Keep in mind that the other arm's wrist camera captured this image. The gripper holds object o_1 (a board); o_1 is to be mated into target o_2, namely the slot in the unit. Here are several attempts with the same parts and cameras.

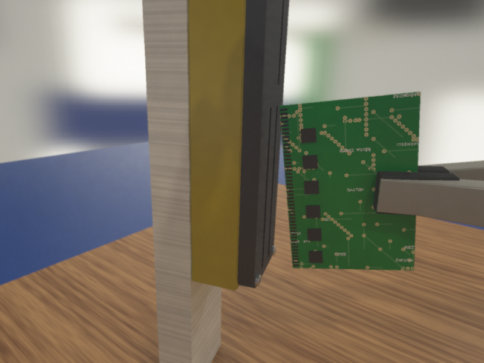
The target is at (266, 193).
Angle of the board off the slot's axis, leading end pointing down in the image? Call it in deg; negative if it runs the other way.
9.3
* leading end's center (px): (286, 192)

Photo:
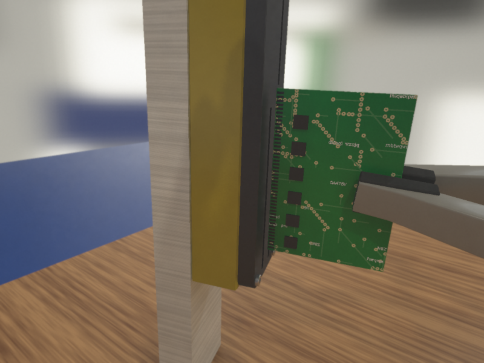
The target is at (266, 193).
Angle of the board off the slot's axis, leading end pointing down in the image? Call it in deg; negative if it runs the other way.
-0.7
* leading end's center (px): (271, 175)

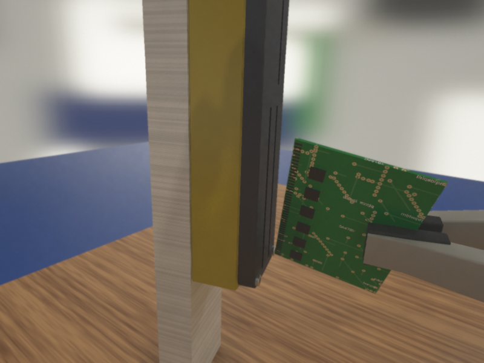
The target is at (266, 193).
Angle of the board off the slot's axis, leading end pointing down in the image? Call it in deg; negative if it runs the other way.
-11.4
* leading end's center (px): (283, 205)

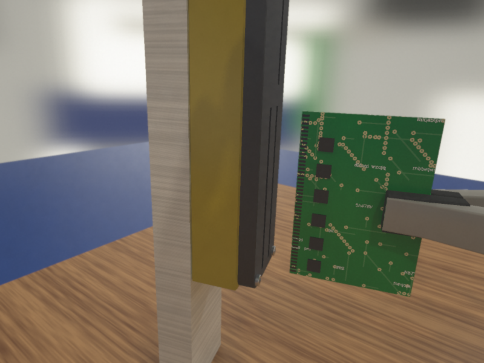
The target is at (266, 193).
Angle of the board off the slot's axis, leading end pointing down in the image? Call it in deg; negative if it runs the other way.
0.0
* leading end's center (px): (295, 197)

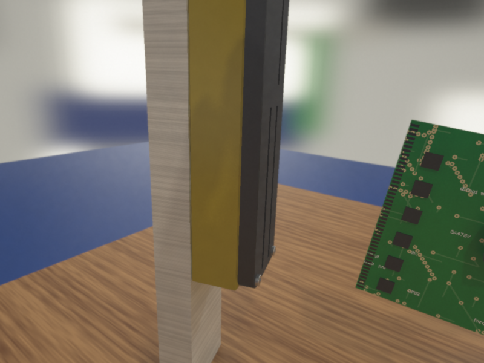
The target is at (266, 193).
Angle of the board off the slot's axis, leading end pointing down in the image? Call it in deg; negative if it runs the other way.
-9.3
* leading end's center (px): (380, 211)

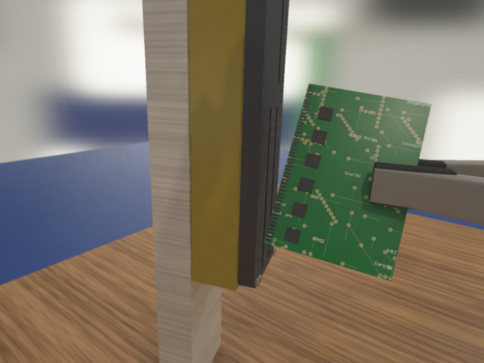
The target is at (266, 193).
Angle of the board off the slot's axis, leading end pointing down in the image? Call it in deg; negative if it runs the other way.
-7.3
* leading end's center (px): (287, 160)

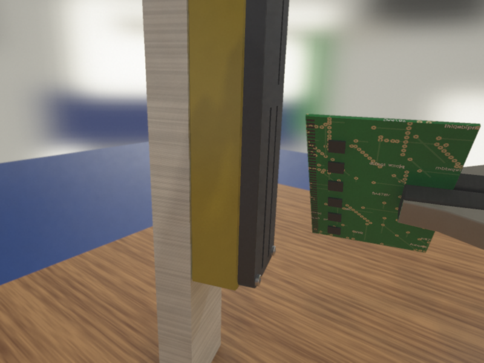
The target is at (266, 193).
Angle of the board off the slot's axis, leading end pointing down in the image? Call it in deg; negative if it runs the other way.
-0.6
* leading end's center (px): (309, 184)

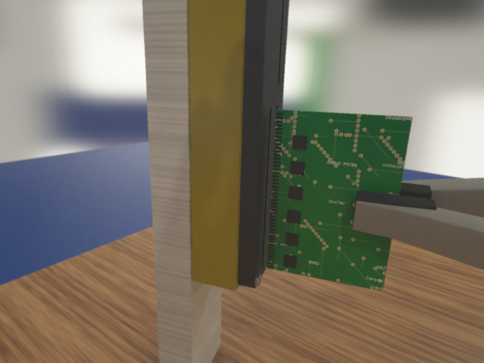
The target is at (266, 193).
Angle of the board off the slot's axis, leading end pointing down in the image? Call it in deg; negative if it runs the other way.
0.0
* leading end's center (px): (271, 194)
